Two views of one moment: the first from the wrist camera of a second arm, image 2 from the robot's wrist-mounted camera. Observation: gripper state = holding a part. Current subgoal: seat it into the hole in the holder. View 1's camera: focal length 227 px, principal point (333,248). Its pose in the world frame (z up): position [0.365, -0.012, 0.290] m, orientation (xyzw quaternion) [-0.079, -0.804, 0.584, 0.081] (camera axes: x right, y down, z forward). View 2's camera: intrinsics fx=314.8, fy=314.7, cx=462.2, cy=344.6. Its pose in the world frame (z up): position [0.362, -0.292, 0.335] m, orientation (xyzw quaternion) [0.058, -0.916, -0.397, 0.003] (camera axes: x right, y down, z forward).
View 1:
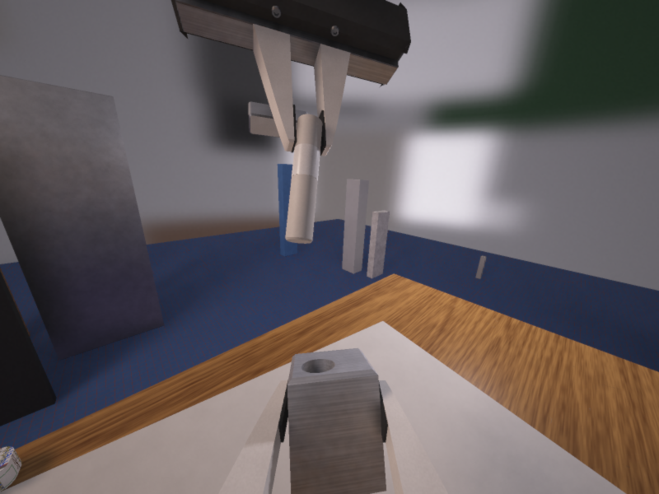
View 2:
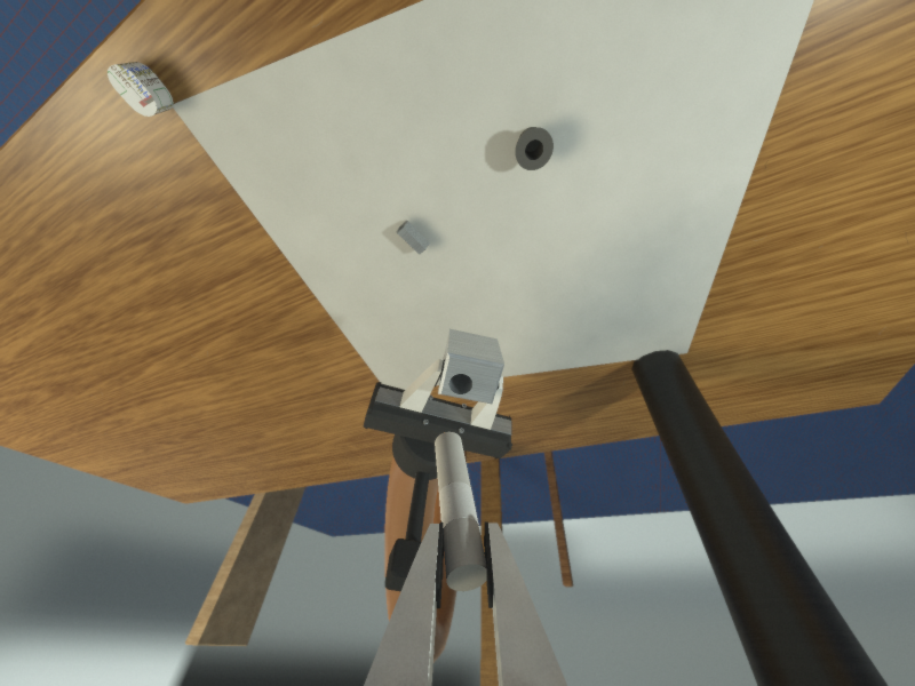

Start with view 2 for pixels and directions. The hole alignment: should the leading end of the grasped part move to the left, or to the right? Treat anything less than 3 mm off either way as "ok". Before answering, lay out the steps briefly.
Tip at (447,441), hole at (460,384)
Gap along the axis ≈ 65.0 mm
Pushed straight in, it lands at (451,382)
Its miss has a component of 9.7 px to the left
Scale that way ≈ 1.36 px/mm
Offset = 9.7 / 1.36 = 7.1 mm
Answer: Right
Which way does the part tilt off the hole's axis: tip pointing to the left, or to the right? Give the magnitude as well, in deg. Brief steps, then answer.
Tip at (447,441)
50 mm back along its center line: (460,524)
If it were straight, that would be at (443,525)
The difference has a component of 16.6 px to the right
At about 2.5 px/mm, that's 16.6 / 2.5 = 6.6 mm
Its tail end leans asin(6.6 / 50) = 8° that way, so its tip points to the left
Answer: 8° left
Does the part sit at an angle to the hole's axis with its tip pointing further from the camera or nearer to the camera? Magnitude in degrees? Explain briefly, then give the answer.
Tip at (447,441)
50 mm back along its center line: (460,524)
If it were straight, that would be at (443,525)
The difference has a component of 0.4 px further from the camera
At about 1.75 px/mm, that's 0.4 / 1.75 = 0.2 mm
Its tail end leans asin(0.2 / 50) = 0° that way
Answer: 0°
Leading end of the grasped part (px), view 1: (298,241)
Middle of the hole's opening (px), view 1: (318,365)
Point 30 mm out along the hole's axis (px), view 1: (315,306)
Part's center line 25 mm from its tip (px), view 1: (303,197)
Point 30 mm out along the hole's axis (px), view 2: (460,407)
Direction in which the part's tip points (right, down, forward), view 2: [-0.14, -0.39, 0.91]
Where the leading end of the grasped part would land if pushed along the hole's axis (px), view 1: (303,366)
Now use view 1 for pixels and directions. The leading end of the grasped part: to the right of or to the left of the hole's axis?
Left
